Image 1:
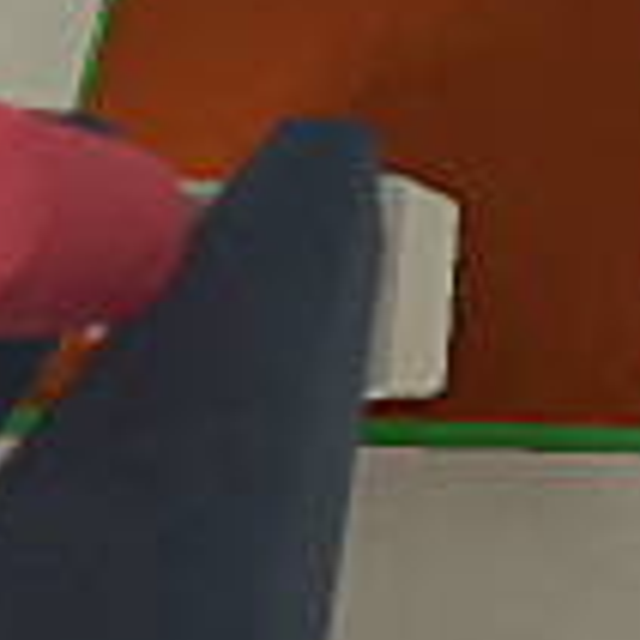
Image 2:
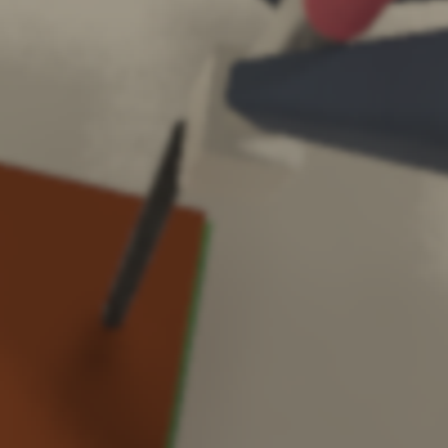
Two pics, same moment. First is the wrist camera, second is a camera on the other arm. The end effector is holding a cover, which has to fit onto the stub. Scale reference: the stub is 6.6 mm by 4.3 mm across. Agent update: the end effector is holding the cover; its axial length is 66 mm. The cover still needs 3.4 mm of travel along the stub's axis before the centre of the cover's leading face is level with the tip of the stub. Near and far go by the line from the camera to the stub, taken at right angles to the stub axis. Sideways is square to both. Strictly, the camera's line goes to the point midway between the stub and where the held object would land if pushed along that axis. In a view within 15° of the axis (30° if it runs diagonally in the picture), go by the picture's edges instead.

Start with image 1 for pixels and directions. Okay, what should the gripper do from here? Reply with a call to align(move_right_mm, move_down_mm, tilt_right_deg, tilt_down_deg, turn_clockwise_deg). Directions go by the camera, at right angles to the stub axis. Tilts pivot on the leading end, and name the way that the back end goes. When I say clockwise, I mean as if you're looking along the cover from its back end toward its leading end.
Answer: align(2.9, -6.0, 13, 0, 4)
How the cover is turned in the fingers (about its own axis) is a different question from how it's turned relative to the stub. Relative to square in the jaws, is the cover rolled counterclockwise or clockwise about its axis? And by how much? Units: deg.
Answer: Counterclockwise, 4°
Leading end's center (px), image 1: (344, 299)
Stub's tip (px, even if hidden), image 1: (398, 218)
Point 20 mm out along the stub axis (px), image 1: (391, 189)
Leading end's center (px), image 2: (230, 147)
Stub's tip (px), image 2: (186, 134)
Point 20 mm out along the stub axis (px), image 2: (220, 52)
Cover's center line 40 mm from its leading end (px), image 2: (310, 26)
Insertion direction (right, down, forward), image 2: [-0.10, 0.42, 0.90]
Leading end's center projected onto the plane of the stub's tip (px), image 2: (224, 159)
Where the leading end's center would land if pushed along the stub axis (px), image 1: (347, 301)
